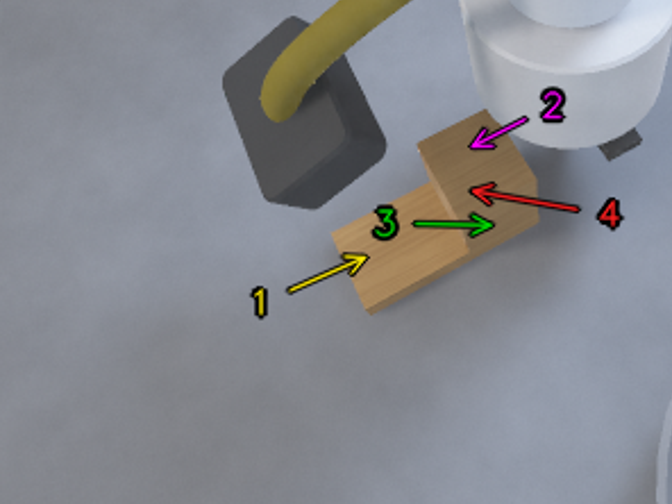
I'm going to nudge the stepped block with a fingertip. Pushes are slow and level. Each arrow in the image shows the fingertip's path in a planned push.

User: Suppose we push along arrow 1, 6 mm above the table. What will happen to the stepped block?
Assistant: It slides along with almost no turn.
